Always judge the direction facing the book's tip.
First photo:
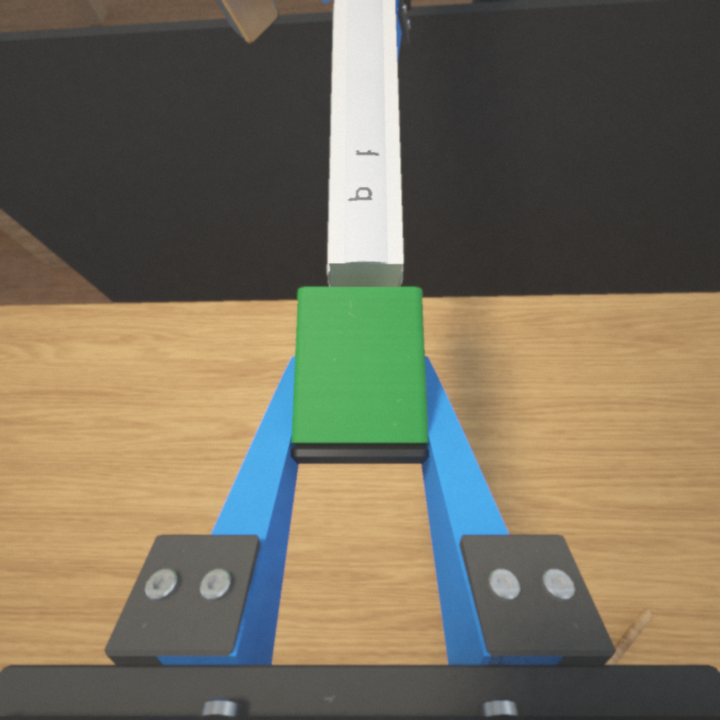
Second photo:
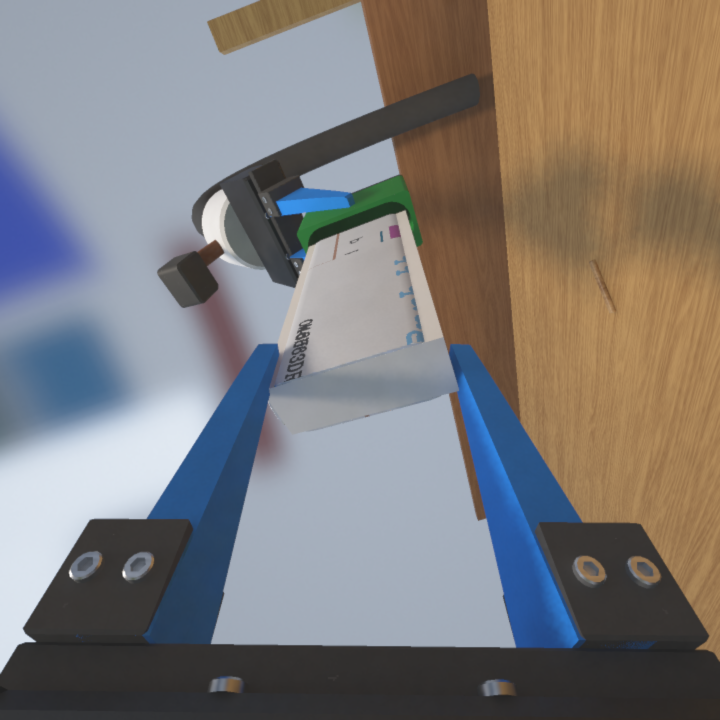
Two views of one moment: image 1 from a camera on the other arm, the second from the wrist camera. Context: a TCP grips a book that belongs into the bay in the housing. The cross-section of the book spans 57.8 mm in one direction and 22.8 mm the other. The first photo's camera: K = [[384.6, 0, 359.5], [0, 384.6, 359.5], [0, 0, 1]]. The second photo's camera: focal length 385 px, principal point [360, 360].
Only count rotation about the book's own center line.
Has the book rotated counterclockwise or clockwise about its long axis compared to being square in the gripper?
clockwise

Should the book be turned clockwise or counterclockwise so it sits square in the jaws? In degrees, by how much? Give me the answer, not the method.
21° counterclockwise
